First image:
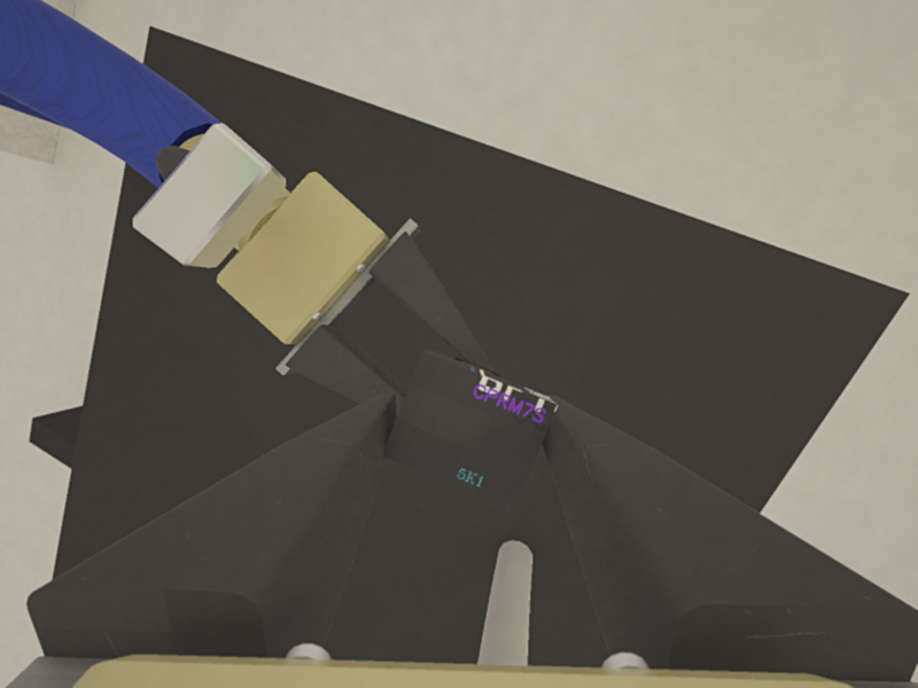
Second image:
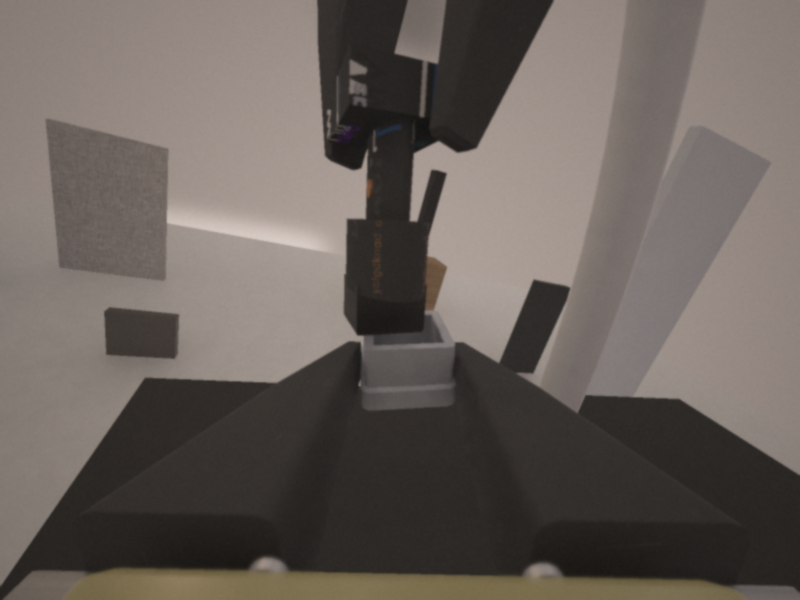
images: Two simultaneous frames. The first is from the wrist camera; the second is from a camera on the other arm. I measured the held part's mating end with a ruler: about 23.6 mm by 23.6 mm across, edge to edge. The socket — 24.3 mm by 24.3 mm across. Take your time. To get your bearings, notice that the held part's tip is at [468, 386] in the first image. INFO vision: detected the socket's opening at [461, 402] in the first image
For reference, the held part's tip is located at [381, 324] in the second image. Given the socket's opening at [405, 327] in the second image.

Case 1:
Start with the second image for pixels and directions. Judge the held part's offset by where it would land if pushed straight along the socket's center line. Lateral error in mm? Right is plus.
-8.9 mm
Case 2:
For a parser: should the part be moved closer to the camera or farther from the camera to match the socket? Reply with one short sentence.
It should be moved farther from the camera.
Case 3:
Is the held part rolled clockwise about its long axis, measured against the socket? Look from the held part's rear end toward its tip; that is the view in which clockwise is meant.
no
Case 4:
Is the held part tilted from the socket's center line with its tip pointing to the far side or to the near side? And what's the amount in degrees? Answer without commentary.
near side, 8.5 degrees
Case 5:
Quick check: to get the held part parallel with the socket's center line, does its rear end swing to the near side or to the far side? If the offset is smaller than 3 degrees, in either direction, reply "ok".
near side
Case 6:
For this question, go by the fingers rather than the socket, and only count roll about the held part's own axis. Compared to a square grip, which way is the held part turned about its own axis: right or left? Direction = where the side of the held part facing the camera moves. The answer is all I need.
left
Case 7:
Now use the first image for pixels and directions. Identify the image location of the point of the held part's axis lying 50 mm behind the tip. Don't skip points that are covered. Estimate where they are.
[468, 409]
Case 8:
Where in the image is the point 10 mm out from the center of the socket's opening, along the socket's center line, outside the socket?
[459, 404]
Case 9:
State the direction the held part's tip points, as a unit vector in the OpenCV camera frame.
[0.02, -0.06, 1.00]
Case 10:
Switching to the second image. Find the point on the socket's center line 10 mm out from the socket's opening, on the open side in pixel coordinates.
[405, 303]
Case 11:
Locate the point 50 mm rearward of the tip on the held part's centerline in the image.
[387, 180]
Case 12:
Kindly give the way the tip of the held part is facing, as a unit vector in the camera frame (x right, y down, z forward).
[-0.05, 0.97, 0.22]
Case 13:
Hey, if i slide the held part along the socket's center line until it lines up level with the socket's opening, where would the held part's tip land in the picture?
[381, 330]
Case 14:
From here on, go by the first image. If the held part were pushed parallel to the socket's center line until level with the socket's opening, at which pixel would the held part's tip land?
[469, 386]
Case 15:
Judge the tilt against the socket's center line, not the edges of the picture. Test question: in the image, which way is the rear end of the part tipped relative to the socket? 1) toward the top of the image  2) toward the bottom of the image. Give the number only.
2
